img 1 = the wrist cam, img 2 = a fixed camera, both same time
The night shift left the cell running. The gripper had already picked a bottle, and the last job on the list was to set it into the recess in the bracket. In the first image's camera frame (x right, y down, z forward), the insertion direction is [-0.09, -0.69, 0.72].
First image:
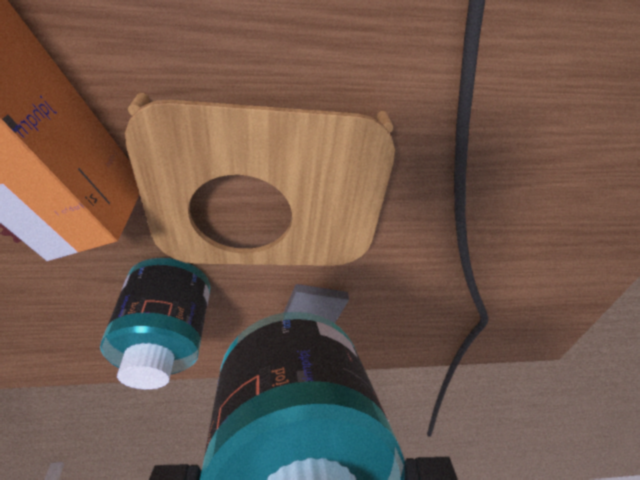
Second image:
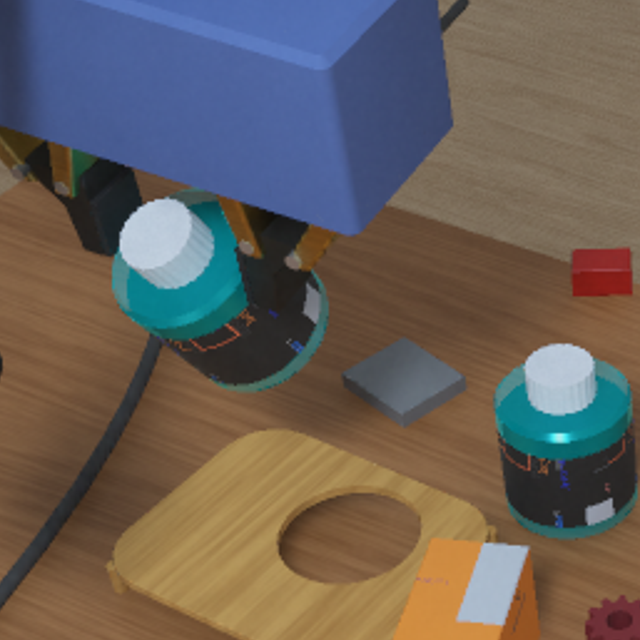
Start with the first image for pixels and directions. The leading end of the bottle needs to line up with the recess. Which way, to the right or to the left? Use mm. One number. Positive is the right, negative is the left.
-23
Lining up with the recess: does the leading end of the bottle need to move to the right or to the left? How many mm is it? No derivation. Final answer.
Left, 23 mm
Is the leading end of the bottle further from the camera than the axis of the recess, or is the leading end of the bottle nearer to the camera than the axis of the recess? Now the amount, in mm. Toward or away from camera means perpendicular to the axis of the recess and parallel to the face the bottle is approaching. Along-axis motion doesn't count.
Further, 3 mm
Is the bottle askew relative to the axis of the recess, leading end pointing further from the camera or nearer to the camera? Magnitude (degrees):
Further, 29 degrees
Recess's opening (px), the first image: [241, 217]
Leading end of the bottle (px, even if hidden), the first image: [290, 372]
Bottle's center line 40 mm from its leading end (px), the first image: [303, 468]
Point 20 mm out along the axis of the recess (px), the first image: [237, 246]
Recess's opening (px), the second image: [349, 533]
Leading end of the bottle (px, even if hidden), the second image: [264, 327]
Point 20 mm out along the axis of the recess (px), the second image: [340, 490]
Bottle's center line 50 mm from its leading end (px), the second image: [176, 252]
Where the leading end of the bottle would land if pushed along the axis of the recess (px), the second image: [306, 504]
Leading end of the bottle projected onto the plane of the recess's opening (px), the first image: [288, 225]
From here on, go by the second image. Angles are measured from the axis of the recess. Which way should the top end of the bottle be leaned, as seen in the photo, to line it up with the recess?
Right
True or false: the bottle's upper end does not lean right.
true
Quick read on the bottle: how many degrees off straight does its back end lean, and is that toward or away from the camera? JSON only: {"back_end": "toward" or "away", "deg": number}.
{"back_end": "toward", "deg": 19}
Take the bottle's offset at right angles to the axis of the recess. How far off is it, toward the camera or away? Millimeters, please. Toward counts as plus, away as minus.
-19 mm
